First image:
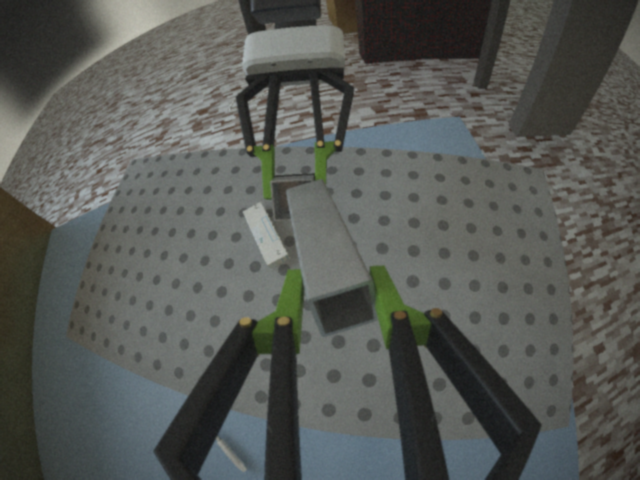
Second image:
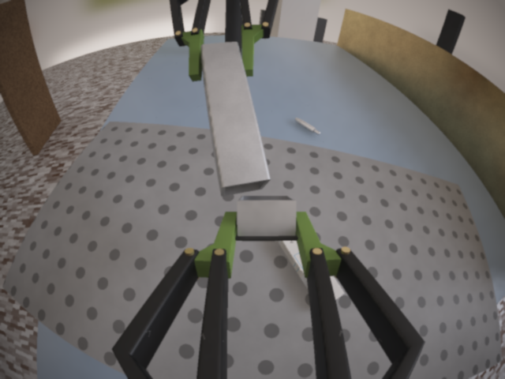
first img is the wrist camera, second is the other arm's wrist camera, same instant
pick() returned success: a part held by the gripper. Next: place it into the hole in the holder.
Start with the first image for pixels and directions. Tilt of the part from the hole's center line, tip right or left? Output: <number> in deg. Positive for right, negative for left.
-12
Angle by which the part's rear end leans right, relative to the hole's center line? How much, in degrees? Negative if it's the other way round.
12
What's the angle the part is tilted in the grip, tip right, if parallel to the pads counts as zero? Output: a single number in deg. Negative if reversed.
-10
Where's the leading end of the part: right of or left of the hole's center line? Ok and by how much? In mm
Right, 14.1 mm
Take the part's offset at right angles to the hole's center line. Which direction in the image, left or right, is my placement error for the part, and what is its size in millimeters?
Right, 14.1 mm
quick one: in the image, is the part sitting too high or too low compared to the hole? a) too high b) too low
a
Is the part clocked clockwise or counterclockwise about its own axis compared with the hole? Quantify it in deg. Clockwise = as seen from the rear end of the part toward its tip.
Counterclockwise, 12 deg
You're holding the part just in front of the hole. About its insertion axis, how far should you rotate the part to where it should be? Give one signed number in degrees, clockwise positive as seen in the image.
+12°
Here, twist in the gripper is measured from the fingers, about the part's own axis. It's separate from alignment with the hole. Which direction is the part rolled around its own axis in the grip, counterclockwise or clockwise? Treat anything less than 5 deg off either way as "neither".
Counterclockwise
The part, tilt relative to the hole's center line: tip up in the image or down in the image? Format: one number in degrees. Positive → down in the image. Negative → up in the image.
-13
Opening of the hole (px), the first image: (292, 200)
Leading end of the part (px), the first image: (309, 200)
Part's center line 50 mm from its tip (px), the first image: (320, 234)
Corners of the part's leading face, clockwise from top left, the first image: (285, 189), (323, 178), (331, 211), (296, 221)
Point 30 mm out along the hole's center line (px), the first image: (286, 210)
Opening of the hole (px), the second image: (265, 197)
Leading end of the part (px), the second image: (244, 188)
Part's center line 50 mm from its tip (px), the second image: (230, 120)
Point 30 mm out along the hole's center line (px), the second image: (265, 151)
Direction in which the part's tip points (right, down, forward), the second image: [0.20, 0.97, -0.14]
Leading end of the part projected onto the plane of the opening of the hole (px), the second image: (244, 197)
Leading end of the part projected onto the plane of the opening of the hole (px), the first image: (309, 198)
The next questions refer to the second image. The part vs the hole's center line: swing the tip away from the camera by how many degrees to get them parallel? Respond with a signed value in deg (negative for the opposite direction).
13
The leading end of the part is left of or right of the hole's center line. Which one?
Left
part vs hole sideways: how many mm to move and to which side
14.1 mm, right
